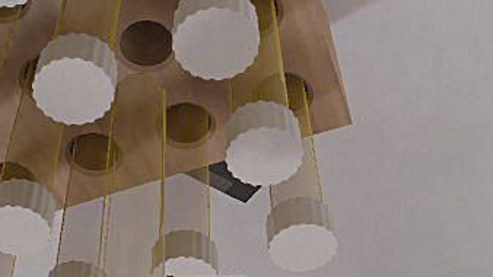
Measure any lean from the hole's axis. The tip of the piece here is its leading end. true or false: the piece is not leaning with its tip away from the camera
false
